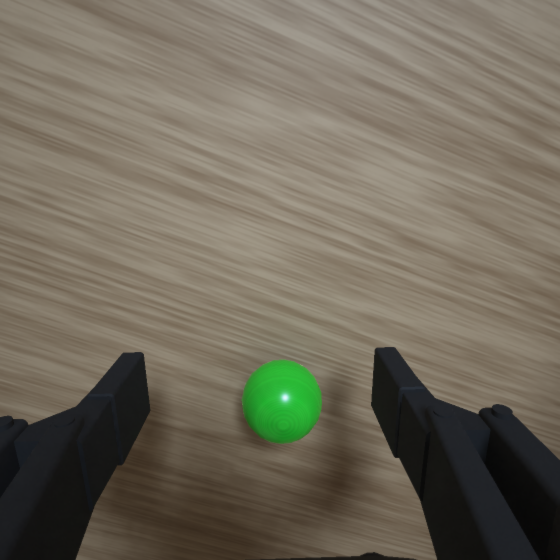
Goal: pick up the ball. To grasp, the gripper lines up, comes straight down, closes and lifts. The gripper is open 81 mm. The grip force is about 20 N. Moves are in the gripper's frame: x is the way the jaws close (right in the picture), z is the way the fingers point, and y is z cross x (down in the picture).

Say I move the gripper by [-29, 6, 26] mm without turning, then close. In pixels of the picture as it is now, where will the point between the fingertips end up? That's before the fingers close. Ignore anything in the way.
[194, 361]

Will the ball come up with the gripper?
No

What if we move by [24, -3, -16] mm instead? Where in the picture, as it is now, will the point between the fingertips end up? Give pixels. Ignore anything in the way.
[333, 398]

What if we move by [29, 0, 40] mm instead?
[325, 333]

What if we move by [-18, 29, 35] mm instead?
[225, 397]

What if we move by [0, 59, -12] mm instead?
[263, 537]

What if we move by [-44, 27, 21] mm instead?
[160, 412]

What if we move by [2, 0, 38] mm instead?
[267, 336]

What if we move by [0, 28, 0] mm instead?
[261, 445]
